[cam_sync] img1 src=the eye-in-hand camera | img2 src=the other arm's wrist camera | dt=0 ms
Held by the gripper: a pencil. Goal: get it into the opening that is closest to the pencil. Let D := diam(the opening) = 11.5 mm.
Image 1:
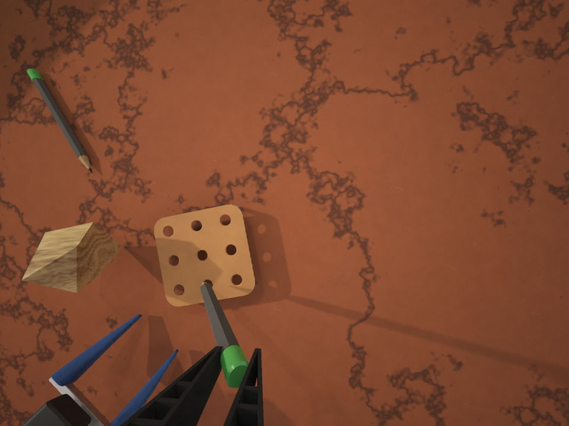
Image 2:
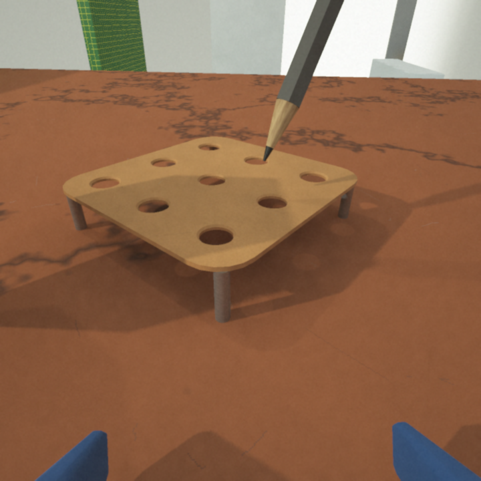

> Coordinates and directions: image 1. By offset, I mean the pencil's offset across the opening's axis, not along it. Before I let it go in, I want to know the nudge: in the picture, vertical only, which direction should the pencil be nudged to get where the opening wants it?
Down

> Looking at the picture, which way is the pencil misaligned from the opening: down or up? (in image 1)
Up

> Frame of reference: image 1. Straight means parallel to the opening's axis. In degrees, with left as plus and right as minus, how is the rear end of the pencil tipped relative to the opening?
-30°

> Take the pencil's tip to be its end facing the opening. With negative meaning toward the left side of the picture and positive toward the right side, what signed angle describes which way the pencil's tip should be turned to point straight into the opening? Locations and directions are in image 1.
+30°

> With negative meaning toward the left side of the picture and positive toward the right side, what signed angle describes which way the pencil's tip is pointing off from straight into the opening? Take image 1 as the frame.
-30°

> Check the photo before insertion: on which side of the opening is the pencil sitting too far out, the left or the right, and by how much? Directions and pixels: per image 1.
The right, 1.5 mm

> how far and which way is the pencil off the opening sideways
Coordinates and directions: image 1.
1.5 mm right
